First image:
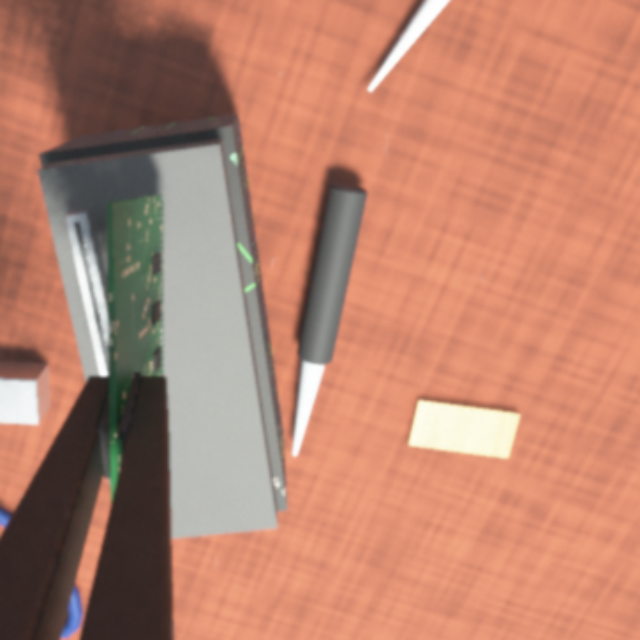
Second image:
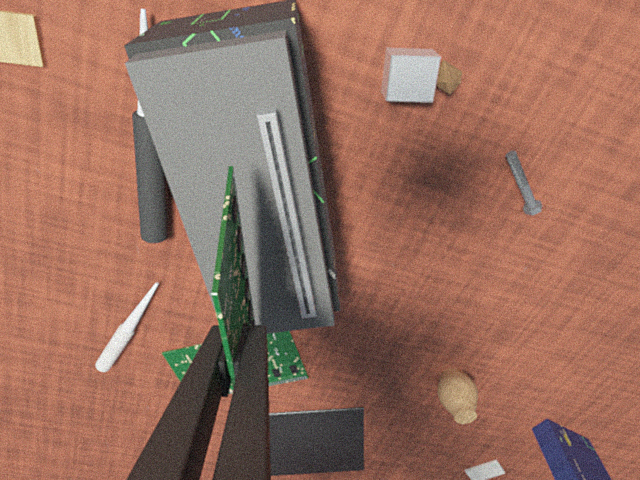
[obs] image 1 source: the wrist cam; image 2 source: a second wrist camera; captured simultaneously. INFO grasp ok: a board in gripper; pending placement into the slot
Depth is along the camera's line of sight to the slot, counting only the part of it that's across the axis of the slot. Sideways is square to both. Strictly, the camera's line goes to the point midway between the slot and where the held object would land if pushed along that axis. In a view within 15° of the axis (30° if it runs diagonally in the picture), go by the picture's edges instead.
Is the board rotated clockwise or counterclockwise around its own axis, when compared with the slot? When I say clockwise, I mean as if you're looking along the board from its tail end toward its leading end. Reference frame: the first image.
Clockwise
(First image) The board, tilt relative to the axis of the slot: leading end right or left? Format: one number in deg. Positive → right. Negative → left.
6
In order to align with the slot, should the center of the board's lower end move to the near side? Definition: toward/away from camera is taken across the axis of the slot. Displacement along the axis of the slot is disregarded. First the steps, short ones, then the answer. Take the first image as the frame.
The first image: leading end at [161, 352], slot at [107, 365]
The second image: leading end at [244, 262], slot at [290, 230]
Let g be the gap along the axis, d the offset away from the first image's camera, and s the offset to the right in the first image
s ≈ 13.9 mm
In the first image it looks -10.7 mm out along the axis: 0.48 g + 0.87 d - 0.06 s = -10.7
In the second image it looks 13.9 mm out along the axis: 0.54 g - 0.79 d - 0.29 s = 13.9
Solving: g = 9.2 mm, d = -16.4 mm
Final answer: No
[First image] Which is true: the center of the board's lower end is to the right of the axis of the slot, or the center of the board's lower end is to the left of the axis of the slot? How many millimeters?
Right, 13.9 mm
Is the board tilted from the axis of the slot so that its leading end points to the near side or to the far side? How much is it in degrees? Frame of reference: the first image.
Far side, 8°
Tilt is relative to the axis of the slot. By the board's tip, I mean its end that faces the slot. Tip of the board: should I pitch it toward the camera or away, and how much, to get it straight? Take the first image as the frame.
Toward, 8°
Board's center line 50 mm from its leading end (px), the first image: [121, 408]
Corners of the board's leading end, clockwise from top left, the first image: [158, 203], [163, 203], [164, 493], [159, 493]
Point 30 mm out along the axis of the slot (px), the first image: [83, 411]
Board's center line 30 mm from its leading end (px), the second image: [240, 320]
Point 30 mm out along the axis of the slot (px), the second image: [289, 274]
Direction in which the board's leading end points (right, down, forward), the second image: [-0.06, -0.68, 0.73]
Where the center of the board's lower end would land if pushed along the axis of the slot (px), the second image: [247, 249]
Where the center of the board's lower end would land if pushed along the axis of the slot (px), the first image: [165, 339]
